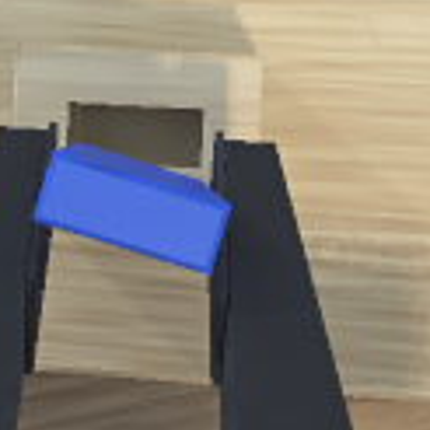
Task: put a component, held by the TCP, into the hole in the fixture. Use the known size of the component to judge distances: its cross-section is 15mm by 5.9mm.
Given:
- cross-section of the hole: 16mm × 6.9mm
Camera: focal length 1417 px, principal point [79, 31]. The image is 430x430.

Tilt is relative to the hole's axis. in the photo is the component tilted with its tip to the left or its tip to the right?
left
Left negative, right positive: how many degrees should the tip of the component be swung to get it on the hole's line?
5°
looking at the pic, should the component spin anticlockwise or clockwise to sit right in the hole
anticlockwise
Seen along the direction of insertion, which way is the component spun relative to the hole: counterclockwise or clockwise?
It's spun clockwise.
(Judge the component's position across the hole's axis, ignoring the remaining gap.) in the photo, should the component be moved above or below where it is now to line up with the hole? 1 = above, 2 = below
1
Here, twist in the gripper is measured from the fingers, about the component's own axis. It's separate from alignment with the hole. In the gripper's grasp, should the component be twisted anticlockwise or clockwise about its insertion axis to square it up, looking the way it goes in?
Anticlockwise
